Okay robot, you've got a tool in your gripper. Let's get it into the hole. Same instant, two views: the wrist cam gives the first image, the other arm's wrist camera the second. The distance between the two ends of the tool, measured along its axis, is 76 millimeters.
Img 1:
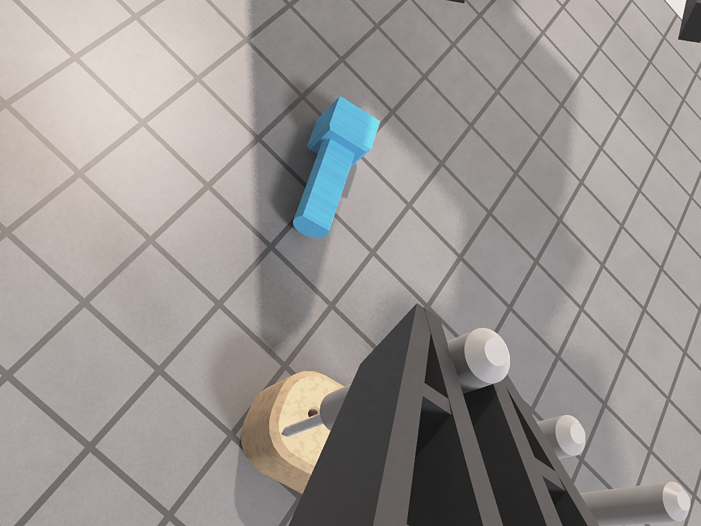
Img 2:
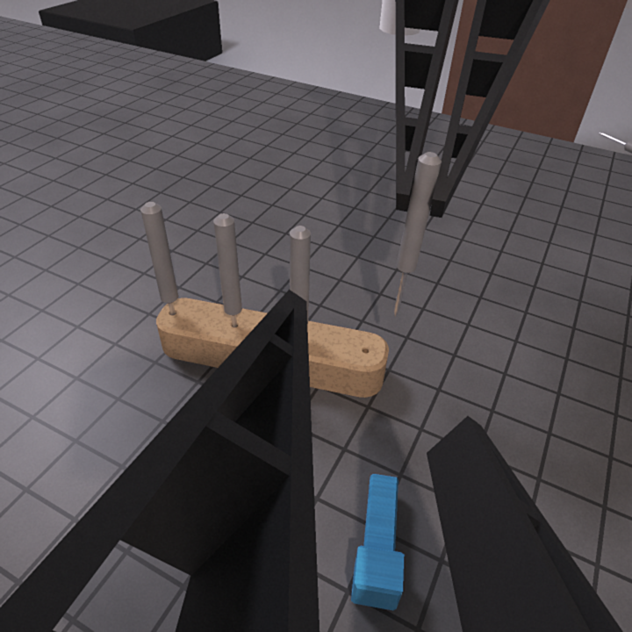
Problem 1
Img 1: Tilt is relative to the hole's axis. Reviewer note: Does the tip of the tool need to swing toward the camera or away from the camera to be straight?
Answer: The tip needs to swing 2° toward the camera.
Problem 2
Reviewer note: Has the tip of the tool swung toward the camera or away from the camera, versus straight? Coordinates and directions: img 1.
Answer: The tip has swung 2° away from the camera.
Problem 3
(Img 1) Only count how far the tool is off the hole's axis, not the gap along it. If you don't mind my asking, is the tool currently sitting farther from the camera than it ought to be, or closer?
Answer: closer
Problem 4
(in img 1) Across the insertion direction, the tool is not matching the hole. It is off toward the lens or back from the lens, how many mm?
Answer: Toward the lens, 15.9 mm.
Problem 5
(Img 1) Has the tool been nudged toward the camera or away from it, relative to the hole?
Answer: Toward it
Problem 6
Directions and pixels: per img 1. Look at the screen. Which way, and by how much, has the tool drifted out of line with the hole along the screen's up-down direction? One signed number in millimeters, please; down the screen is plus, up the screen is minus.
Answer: +1.8 mm
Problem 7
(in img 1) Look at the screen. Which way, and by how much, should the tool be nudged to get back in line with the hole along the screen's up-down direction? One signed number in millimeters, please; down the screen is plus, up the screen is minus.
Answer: -1.8 mm
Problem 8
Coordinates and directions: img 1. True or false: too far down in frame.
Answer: True
